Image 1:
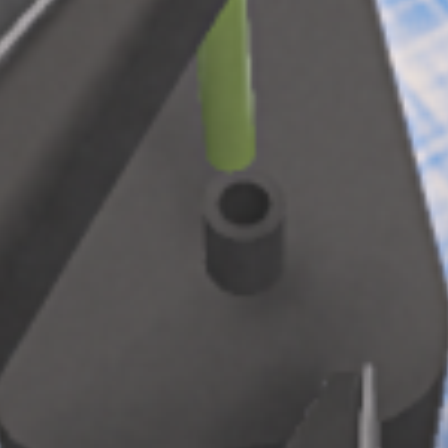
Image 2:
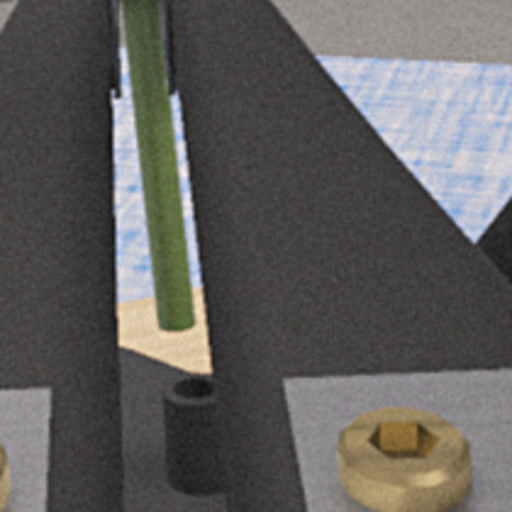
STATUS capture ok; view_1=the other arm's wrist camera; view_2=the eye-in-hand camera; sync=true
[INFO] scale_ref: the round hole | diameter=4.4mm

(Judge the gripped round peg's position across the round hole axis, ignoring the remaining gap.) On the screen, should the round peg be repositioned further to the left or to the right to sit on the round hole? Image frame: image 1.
It should be repositioned further to the right.
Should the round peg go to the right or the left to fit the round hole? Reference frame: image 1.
It should go to the right.
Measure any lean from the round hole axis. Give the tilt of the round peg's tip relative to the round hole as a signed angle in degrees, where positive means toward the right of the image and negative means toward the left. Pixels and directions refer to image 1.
+2°
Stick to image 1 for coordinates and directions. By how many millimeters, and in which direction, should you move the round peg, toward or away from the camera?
0.9 mm toward the camera
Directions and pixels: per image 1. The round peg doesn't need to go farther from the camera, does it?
No, it doesn't.
